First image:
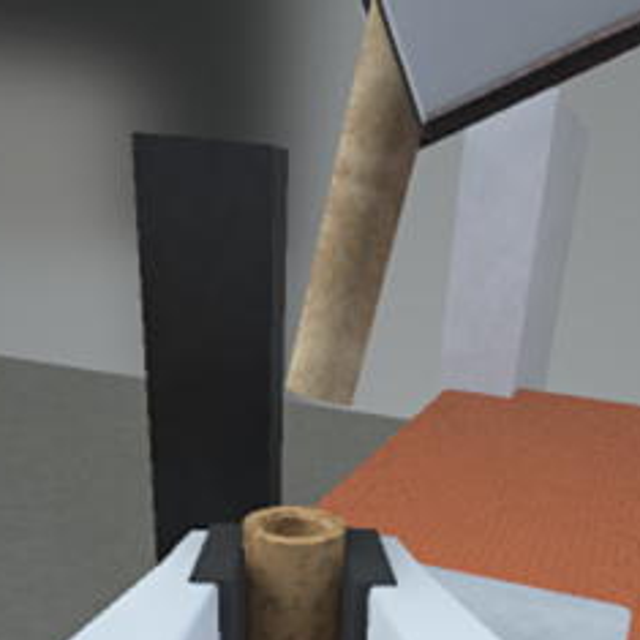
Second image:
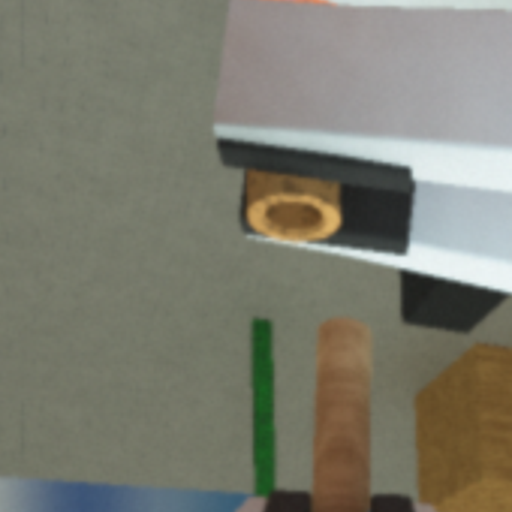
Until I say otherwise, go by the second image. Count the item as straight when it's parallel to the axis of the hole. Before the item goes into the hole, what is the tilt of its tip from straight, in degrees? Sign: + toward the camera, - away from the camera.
-12.4°

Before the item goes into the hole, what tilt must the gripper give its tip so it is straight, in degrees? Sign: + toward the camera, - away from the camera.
+12.4°

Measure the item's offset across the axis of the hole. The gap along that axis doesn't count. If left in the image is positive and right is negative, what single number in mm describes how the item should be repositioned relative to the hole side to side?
+8.6 mm

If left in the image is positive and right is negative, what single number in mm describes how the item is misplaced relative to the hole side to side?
-8.6 mm

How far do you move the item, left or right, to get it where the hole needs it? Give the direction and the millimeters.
8.6 mm left

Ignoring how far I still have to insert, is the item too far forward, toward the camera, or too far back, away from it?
It's too far forward.

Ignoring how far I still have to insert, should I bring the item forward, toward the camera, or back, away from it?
I should bring it back.

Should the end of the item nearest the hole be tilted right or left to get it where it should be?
left

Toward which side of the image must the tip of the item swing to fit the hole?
Left

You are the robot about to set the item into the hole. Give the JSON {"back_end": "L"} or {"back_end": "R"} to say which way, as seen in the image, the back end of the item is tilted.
{"back_end": "L"}
